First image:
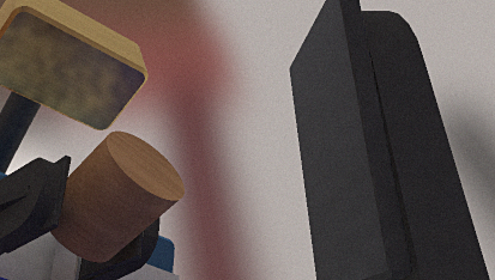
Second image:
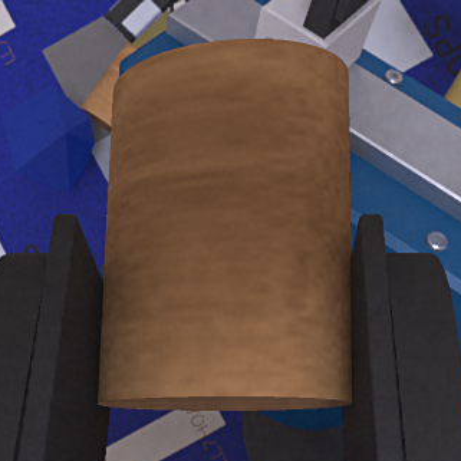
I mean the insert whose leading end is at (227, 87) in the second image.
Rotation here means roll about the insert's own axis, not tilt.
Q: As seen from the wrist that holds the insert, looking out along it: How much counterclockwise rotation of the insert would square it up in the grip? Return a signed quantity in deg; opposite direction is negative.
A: -19
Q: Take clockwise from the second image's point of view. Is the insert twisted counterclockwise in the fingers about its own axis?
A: Yes
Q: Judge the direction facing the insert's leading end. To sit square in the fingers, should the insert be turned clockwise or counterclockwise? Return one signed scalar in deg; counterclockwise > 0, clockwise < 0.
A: 19
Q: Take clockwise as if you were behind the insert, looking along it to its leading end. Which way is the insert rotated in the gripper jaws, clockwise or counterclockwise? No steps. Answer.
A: Counterclockwise
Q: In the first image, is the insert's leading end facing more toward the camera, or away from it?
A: Toward
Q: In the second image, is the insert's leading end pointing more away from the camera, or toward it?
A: Away
